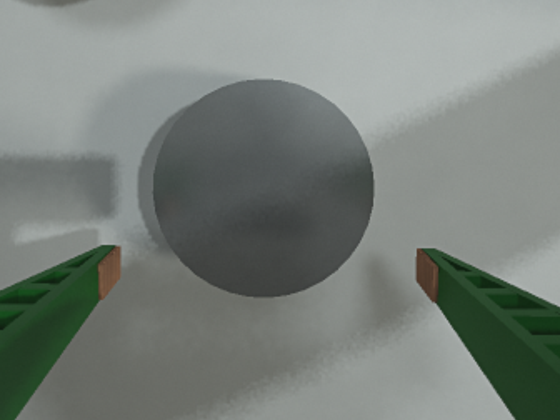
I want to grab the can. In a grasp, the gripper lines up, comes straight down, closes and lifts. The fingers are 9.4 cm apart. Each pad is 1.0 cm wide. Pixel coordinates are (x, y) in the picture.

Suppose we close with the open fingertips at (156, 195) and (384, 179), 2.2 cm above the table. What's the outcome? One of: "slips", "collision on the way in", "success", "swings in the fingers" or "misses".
success
